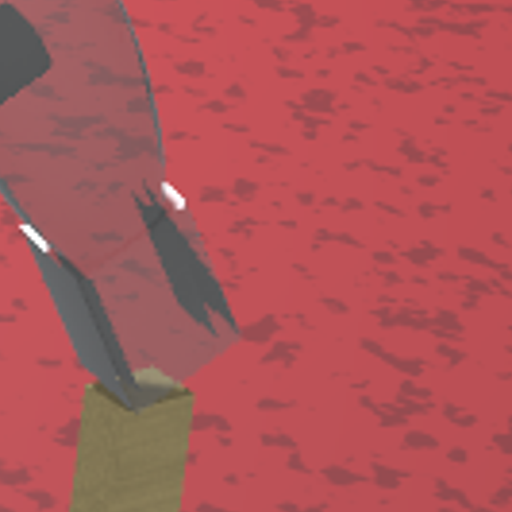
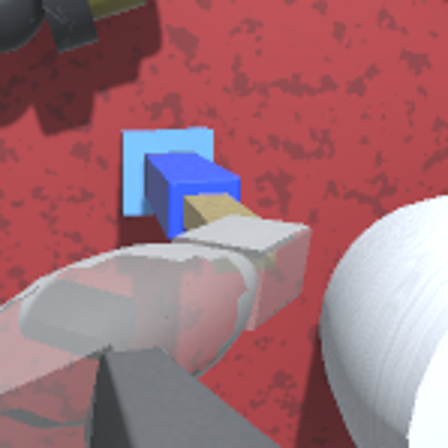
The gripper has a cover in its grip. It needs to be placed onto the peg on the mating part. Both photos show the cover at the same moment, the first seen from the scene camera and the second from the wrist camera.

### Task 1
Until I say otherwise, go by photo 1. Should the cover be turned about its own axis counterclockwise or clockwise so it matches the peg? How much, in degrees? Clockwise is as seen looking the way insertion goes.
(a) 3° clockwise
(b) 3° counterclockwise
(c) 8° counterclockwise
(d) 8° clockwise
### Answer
c
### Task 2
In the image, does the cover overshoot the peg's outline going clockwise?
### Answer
Yes.
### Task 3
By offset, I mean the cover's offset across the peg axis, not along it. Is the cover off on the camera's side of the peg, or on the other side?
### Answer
the other side
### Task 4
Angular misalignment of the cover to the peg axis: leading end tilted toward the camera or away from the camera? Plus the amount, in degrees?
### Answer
away, 23°
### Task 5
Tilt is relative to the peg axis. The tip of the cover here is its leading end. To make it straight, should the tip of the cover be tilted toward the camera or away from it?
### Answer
The tip should be tilted 23° toward the camera.
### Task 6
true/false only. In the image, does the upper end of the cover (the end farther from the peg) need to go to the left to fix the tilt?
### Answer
false
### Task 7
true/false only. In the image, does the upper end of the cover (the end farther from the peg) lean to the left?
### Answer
true
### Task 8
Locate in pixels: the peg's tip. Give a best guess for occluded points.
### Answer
[140, 388]
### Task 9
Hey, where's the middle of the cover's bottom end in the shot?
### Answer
[160, 350]
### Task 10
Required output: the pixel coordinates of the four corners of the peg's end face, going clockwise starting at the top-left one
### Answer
[85, 384], [152, 366], [194, 393], [127, 411]
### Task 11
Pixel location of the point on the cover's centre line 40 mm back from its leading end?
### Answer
[46, 80]
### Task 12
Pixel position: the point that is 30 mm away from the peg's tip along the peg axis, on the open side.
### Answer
[173, 124]
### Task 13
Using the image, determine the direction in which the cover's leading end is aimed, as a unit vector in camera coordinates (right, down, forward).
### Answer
[0.36, 0.76, 0.54]
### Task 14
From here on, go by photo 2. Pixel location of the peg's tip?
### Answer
[246, 251]
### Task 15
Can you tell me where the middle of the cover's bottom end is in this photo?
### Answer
[264, 254]
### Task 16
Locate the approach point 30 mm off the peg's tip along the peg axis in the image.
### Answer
[286, 291]
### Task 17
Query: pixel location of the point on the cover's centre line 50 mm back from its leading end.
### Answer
[101, 338]
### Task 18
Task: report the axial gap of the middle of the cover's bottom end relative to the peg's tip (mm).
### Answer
4 mm
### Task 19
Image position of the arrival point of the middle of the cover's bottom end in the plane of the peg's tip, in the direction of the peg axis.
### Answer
[260, 250]
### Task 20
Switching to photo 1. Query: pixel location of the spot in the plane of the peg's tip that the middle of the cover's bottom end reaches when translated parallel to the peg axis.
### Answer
[156, 384]
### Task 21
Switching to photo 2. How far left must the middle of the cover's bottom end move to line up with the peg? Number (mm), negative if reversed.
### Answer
+2
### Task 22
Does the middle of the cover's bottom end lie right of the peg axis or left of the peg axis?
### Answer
right
